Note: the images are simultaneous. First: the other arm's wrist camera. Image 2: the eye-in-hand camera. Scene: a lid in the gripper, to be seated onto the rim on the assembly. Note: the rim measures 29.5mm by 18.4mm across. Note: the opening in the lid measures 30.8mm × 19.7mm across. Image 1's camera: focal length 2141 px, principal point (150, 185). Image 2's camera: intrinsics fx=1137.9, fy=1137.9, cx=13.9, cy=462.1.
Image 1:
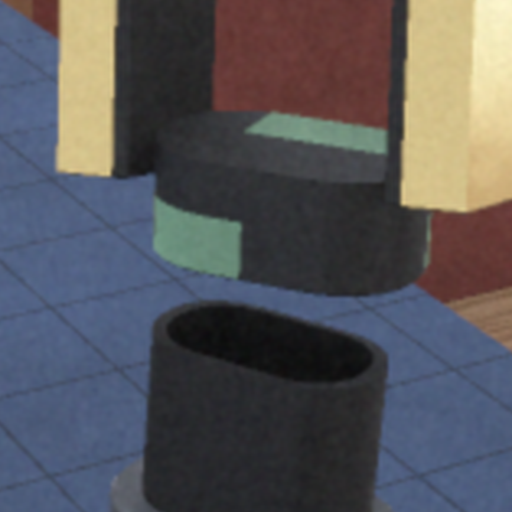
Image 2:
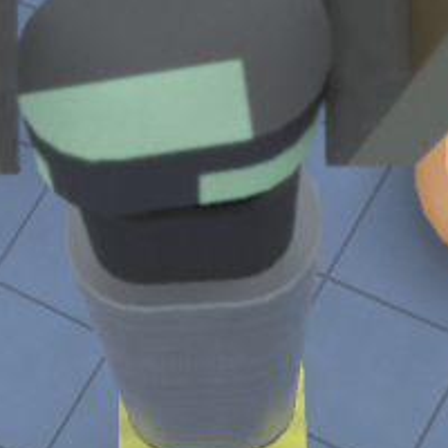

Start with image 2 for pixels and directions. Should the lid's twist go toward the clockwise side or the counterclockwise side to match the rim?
clockwise
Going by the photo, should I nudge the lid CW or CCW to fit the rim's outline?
Nudge it 6° CW.
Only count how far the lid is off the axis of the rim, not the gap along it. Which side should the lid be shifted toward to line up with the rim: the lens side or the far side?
the far side
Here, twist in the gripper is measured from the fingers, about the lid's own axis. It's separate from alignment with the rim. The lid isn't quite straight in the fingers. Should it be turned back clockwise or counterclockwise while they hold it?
It should be turned back clockwise, 5 degrees.
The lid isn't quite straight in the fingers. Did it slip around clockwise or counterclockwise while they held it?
It slipped around counterclockwise, 5 degrees.
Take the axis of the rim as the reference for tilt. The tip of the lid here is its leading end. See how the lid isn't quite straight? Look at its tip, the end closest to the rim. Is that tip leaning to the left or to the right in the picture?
Left
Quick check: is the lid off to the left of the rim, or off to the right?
It's off to the left.
